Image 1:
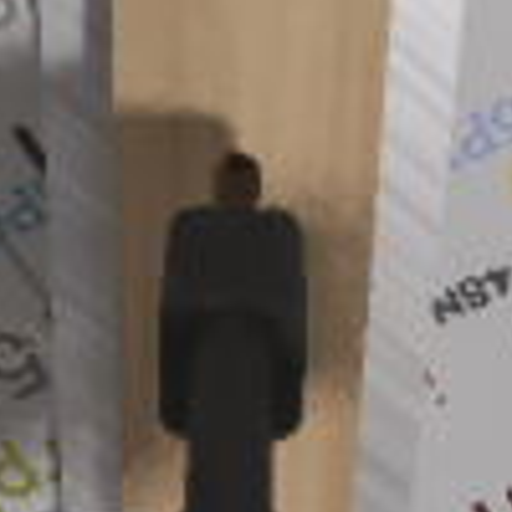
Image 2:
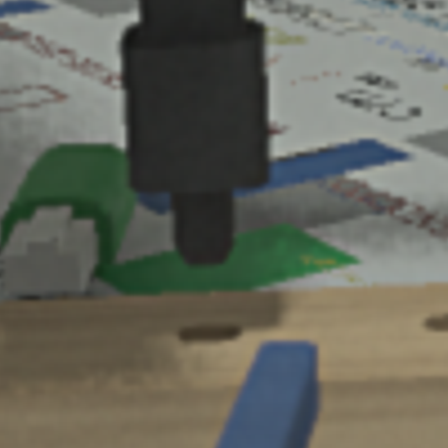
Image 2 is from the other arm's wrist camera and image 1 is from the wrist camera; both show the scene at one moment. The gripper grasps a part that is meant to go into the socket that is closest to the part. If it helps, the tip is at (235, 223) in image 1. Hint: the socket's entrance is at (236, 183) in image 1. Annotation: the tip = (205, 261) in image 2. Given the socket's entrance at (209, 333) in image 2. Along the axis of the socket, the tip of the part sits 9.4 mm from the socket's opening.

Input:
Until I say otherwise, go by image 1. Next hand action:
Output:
It's lined up and straight, so push it straight in.
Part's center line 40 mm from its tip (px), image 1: (230, 446)
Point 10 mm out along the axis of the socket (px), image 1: (235, 226)
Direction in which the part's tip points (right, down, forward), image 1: [0.01, -0.57, 0.82]
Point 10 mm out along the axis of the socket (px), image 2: (205, 256)
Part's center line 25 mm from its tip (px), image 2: (195, 61)
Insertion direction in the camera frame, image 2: [0.01, 0.96, 0.29]
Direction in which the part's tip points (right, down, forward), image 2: [0.01, 0.96, 0.29]
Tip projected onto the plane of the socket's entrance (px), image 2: (209, 333)
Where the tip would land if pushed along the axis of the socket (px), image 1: (236, 183)
